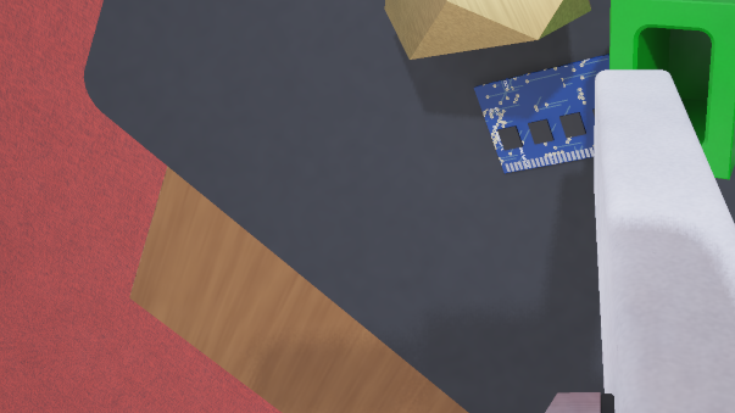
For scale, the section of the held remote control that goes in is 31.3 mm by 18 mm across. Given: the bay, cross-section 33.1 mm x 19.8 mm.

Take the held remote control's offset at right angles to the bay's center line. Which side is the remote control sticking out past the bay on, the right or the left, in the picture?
left

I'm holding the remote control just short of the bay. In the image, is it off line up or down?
down

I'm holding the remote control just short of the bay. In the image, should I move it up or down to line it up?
up

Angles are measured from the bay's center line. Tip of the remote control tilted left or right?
Left

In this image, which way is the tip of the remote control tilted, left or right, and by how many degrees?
Left, 19 degrees

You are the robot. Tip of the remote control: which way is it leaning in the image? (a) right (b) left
b
